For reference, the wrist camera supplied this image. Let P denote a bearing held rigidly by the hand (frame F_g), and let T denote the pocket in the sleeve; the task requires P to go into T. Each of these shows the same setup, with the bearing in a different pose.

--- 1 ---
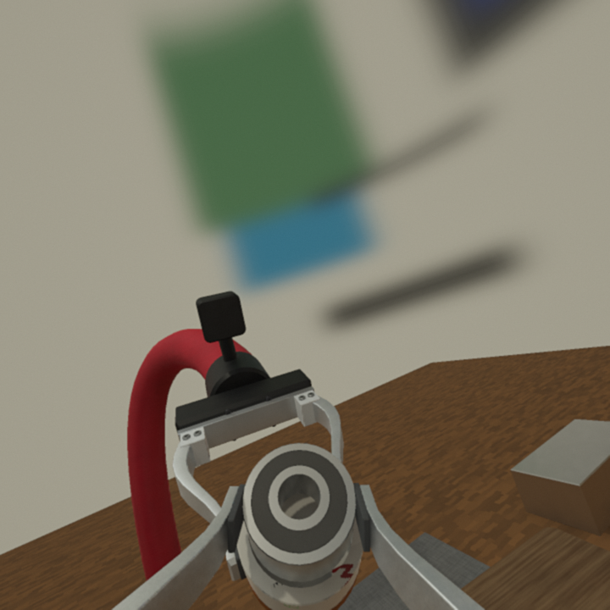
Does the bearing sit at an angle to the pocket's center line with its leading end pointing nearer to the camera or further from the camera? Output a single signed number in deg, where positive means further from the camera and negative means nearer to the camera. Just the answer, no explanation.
0

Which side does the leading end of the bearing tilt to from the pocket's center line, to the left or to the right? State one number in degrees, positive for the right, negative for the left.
0
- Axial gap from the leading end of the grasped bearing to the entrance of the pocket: 5.3 mm

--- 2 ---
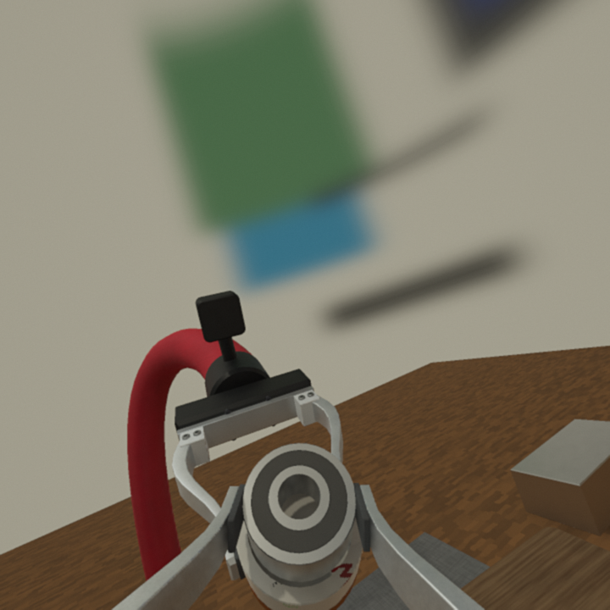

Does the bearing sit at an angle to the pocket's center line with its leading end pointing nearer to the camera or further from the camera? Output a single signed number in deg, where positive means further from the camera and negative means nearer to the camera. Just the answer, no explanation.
0

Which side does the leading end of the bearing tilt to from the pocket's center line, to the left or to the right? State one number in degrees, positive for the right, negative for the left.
0
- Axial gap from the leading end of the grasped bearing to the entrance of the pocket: 5.0 mm

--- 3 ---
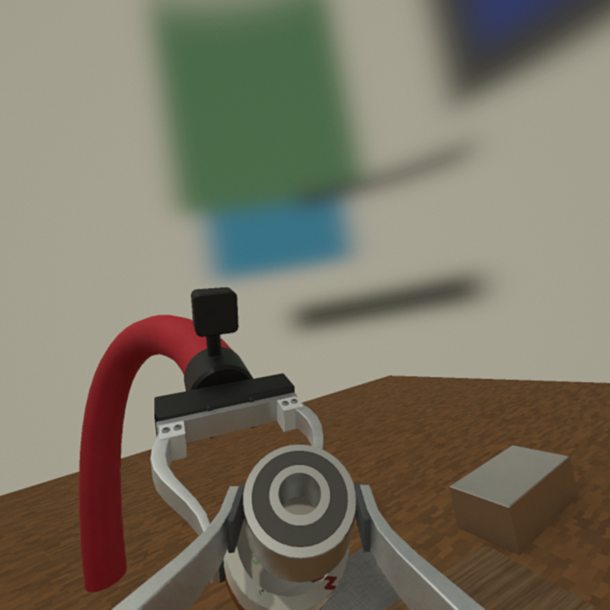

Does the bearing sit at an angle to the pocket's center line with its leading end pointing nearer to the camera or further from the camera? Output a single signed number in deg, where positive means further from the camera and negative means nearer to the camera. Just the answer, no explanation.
-4

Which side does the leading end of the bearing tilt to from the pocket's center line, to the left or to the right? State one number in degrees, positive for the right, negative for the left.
+9
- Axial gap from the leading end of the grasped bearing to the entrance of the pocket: 13.2 mm
